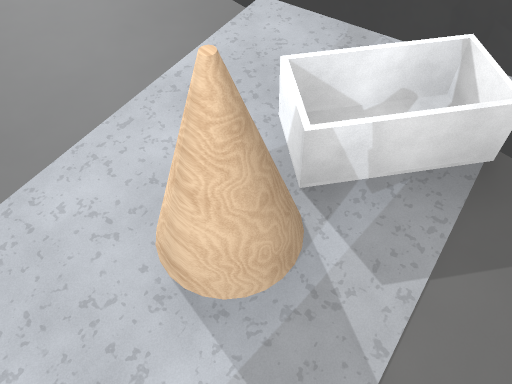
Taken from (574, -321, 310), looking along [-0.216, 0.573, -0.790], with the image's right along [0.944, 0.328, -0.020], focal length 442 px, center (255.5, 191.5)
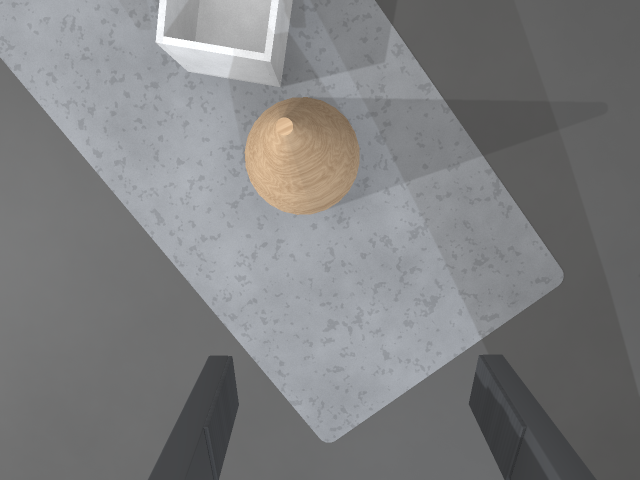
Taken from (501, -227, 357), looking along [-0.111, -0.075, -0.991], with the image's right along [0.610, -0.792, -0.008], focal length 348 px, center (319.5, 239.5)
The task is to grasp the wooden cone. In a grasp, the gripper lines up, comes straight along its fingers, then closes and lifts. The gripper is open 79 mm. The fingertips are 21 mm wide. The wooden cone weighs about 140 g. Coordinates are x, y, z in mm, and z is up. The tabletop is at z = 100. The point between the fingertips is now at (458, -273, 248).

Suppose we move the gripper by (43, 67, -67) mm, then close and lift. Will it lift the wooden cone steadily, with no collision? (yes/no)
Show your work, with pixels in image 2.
Open fingertips: (210, 167) and (369, 165)
Their height above the table: 81 mm
Way in: clear.
The fingers overlap it by 20 mm from their tips.
Width at the pads: 27 mm
Once gripped, the pads press on it about 25° from head-on.
Weight: about 140 g
Center of mass: (299, 152)
The pads can hold that.
Answer: yes

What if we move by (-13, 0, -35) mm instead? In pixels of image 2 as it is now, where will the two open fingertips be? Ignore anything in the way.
(238, 359) and (419, 358)

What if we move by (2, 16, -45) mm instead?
(233, 305) and (406, 304)

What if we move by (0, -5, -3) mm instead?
(250, 384) and (480, 383)

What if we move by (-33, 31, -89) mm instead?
(198, 311) and (331, 310)

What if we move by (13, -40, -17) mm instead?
(348, 392) and (554, 391)

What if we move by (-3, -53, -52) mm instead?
(344, 390) and (504, 390)

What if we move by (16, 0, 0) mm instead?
(263, 345) and (504, 344)
